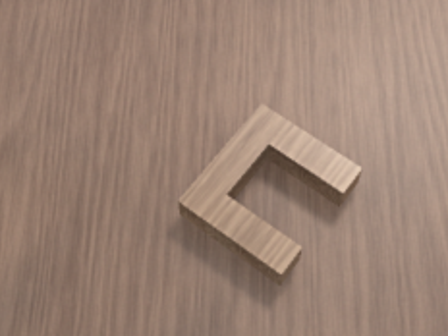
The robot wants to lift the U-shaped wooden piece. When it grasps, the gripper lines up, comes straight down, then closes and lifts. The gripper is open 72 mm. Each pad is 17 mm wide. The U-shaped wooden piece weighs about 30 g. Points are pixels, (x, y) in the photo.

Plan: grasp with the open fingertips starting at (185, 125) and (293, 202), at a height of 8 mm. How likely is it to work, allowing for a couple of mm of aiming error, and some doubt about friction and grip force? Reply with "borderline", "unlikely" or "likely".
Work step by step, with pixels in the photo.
Way in: clear.
The fingers overlap it by 10 mm from their tips.
Width at the pads: 17 mm
Once gripped, the pads press on it head-on.
Weight: about 30 g
Center of mass: (262, 186), 19 mm horizontally from the middle of where it's gripped
The pads can hold that.
Answer: likely
